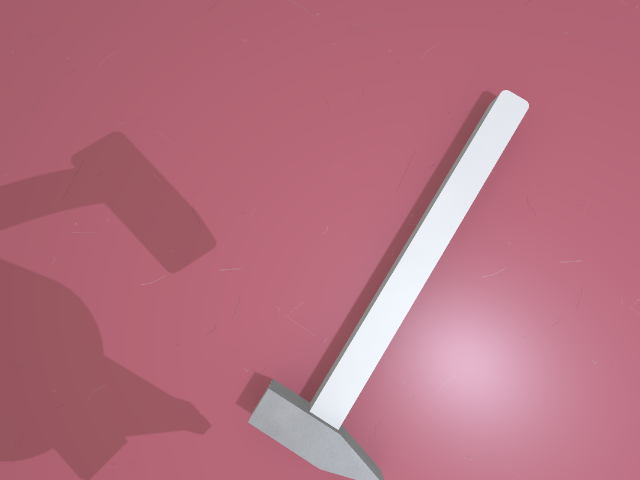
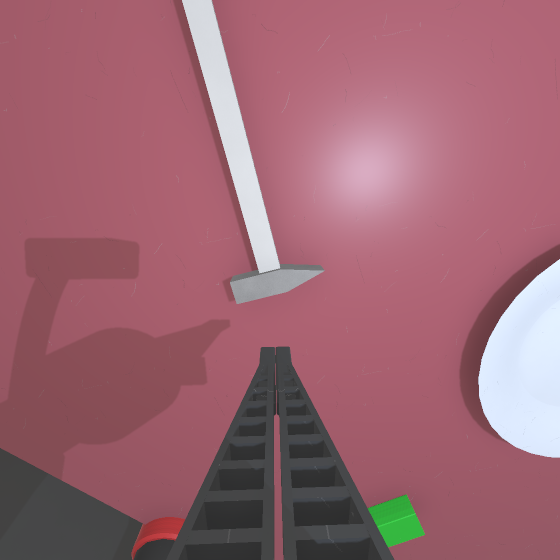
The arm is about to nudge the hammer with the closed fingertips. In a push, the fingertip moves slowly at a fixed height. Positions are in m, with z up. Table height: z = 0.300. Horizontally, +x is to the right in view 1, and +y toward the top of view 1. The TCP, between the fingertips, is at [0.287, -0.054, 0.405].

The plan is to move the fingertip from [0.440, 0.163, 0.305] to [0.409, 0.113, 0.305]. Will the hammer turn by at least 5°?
No.
